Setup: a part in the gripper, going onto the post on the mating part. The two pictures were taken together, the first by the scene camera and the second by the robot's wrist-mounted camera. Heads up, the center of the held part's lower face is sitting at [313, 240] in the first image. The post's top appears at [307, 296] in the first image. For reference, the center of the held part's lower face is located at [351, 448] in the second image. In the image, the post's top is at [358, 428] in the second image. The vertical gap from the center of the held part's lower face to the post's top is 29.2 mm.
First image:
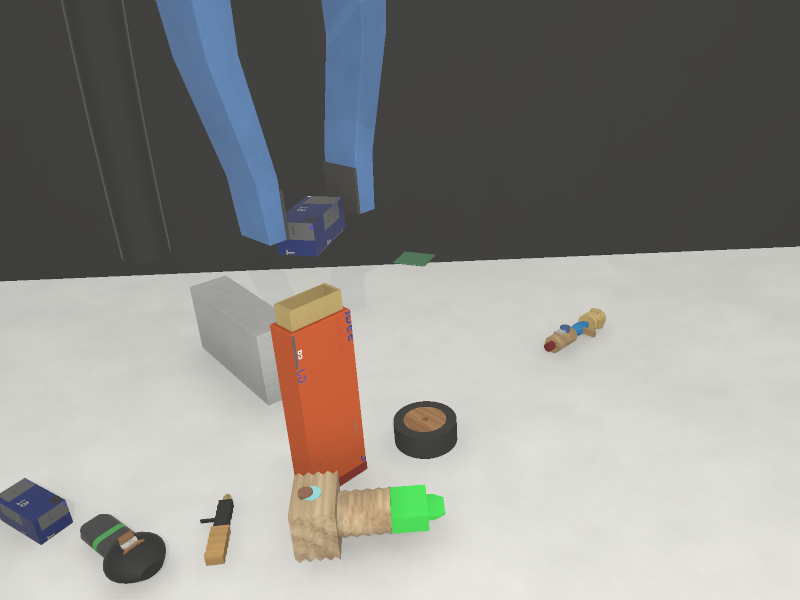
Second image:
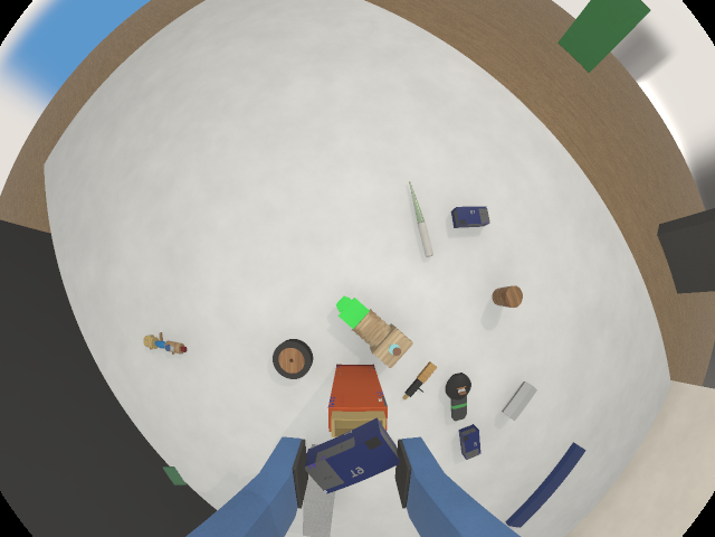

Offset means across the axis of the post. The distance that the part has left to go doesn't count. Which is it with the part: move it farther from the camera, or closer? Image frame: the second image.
Move it farther from the camera, 5.3 mm.
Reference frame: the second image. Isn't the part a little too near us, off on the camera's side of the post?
Yes
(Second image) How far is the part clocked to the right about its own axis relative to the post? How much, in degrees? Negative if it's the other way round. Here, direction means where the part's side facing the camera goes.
-30
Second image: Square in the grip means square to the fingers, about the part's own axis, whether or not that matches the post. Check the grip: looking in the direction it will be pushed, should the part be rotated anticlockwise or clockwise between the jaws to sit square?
It should be rotated clockwise between the jaws.
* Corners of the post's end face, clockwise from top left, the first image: [273, 304], [324, 282], [340, 289], [289, 311]
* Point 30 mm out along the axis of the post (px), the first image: [299, 239]
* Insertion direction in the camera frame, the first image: [0.06, 0.90, 0.44]
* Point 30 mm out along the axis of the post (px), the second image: [360, 457]
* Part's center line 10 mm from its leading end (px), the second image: [352, 460]
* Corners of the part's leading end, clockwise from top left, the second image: [308, 448], [377, 417], [395, 444], [328, 474]
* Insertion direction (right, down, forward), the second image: [-0.02, 0.10, 1.00]
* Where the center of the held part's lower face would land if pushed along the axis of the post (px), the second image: [351, 421]
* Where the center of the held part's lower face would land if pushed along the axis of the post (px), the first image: [320, 296]
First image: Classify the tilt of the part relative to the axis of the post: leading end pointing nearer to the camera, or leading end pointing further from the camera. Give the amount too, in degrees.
0 degrees
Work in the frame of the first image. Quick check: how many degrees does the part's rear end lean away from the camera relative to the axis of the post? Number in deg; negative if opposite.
0
